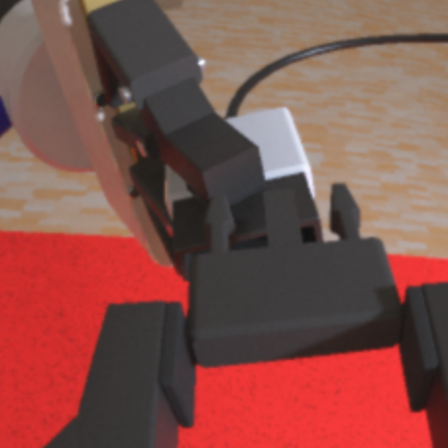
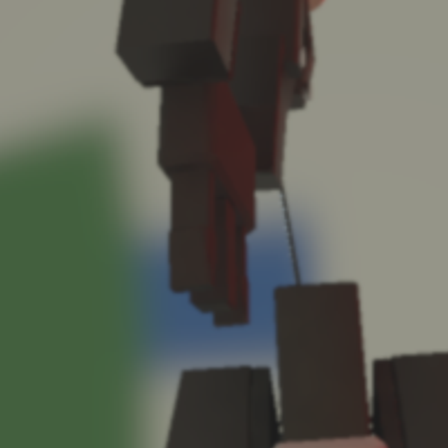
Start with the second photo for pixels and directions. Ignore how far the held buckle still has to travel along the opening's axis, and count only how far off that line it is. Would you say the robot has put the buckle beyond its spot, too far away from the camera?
Yes
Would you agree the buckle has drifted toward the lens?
No
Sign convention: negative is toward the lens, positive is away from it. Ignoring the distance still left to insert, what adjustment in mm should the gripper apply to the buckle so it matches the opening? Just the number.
-9
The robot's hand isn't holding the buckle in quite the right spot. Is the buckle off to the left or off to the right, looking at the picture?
It's off to the left.
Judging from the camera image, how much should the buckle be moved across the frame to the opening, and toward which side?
15 mm toward the right
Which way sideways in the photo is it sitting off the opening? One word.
left
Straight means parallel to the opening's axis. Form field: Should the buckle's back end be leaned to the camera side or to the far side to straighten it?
The back end should be leaned 4.5° to the far side.
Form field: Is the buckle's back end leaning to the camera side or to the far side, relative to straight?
The back end leans 4.5° to the camera side.
